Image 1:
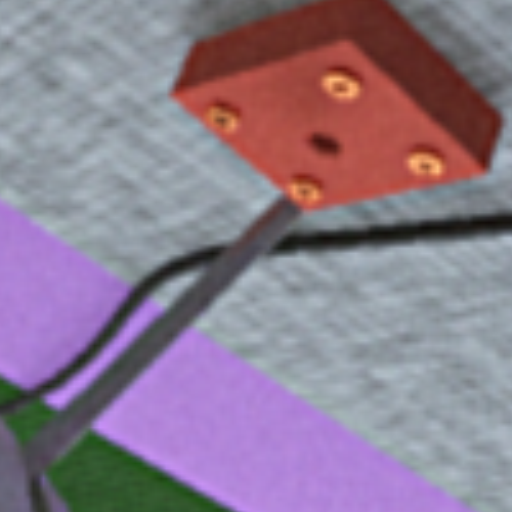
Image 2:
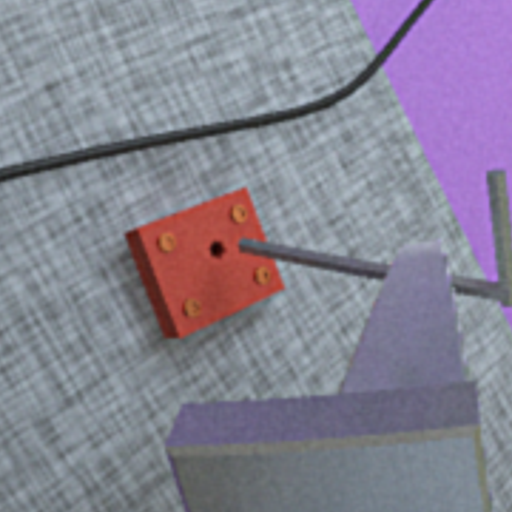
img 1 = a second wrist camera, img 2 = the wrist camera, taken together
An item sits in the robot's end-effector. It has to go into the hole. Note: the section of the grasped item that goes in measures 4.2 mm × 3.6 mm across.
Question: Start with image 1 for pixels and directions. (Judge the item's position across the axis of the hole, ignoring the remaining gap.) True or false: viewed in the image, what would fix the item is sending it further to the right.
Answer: True

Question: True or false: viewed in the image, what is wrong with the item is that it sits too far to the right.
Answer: False

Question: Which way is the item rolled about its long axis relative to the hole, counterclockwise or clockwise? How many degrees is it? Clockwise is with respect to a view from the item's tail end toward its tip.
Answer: Unclear from this view: somewhere between 6° clockwise and 36° counterclockwise. I'd look again from closer, or from another side.

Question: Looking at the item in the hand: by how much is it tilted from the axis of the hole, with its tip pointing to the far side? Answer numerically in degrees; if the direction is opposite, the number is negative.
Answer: +4

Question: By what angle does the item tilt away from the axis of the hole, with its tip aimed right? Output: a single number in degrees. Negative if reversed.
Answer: +20

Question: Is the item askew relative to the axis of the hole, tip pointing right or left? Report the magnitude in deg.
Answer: 20° right
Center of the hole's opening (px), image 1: (324, 145)
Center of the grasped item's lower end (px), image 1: (290, 206)
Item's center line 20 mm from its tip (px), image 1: (188, 308)
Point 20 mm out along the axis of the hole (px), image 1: (273, 277)
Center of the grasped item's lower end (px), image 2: (242, 245)
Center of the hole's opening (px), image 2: (217, 249)
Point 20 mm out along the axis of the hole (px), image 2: (260, 240)
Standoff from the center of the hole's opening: 9.5 mm
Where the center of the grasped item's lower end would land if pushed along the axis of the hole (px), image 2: (223, 249)
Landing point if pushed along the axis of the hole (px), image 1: (314, 145)
